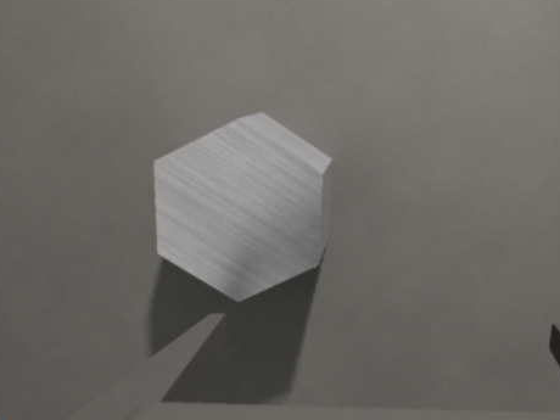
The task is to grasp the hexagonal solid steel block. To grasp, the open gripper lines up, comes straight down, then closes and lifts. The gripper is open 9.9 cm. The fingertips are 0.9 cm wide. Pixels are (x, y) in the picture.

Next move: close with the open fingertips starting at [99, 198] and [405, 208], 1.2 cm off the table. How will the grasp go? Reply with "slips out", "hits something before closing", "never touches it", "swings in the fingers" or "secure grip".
secure grip
